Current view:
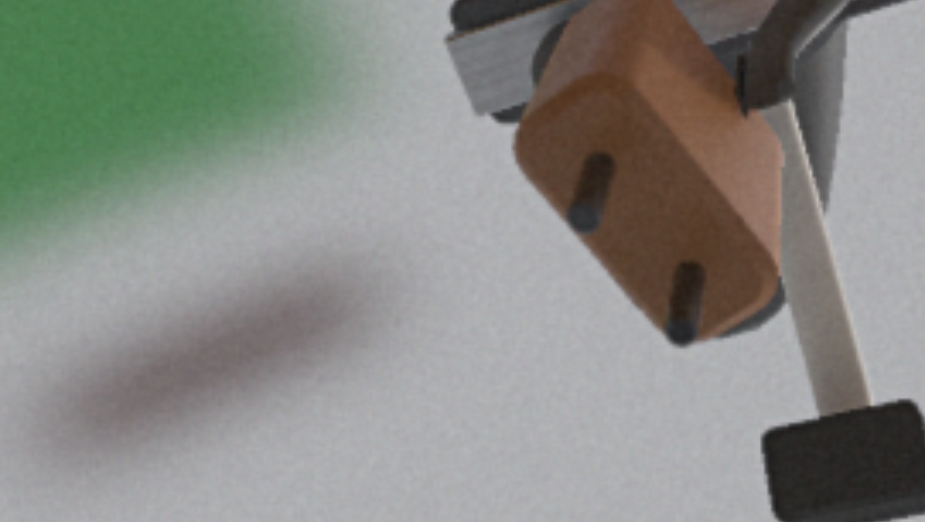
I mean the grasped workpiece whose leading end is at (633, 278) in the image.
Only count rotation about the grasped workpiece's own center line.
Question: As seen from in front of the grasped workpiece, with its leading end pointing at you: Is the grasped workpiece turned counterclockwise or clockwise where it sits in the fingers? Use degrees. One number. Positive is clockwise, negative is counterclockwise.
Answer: -18.9
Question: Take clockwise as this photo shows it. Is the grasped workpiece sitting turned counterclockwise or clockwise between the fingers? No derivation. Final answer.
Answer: counterclockwise
